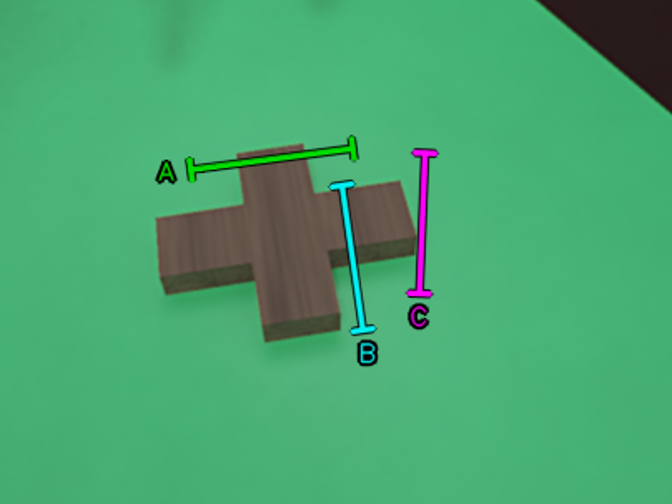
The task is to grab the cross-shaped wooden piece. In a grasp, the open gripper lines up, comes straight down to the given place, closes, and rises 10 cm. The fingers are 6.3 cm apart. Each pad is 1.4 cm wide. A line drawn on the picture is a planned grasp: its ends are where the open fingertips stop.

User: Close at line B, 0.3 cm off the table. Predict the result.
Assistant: It's held firmly, and lifts cleanly.
